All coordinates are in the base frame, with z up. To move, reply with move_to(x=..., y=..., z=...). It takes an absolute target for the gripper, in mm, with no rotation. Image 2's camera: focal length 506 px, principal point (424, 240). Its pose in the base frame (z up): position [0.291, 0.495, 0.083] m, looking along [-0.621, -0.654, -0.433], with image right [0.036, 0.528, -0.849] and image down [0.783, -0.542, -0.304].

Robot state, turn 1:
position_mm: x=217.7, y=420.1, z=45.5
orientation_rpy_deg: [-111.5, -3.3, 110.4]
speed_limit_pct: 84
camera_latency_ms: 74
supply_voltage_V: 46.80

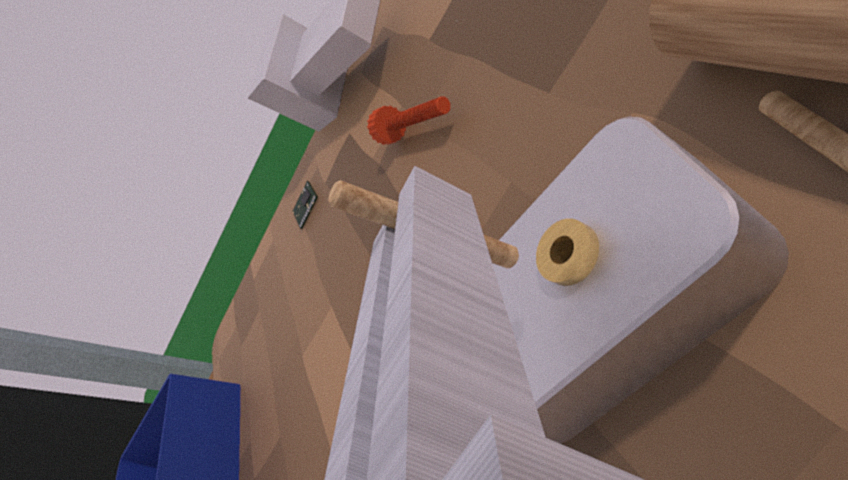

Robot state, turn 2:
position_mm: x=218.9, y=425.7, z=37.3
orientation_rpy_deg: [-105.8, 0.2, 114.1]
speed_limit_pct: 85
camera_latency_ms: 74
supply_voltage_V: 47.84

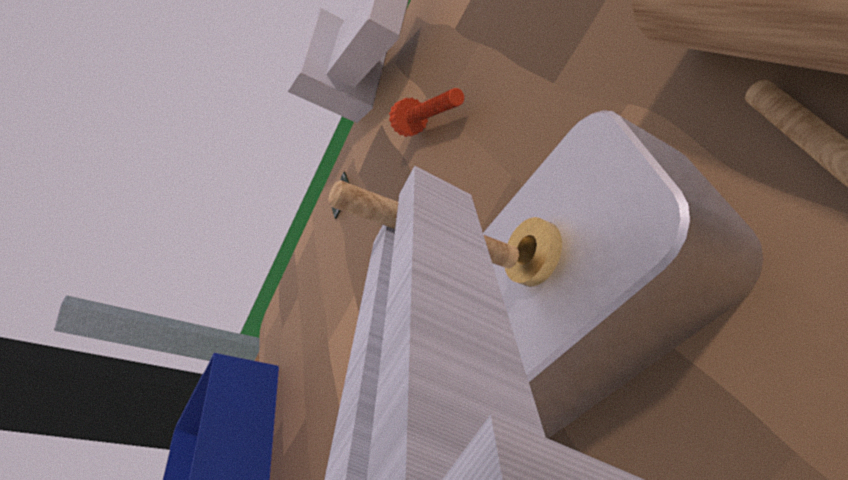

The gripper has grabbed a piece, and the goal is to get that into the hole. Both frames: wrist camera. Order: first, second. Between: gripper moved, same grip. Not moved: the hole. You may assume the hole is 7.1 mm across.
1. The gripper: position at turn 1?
x=217.7, y=420.1, z=45.5
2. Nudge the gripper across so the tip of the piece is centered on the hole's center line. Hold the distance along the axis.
move_to(x=217.4, y=428.3, z=37.3)
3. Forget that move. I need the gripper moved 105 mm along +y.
move_to(x=218.9, y=530.7, z=37.3)
